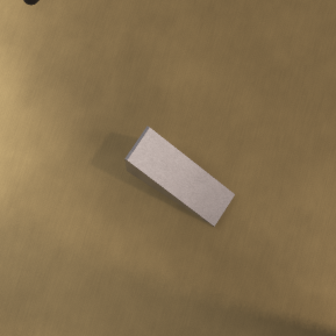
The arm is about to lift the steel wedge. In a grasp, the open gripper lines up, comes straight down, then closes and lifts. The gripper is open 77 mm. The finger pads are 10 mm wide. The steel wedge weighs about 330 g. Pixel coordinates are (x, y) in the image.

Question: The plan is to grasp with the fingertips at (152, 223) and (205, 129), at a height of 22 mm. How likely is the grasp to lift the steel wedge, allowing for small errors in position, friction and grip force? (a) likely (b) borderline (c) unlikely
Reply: b
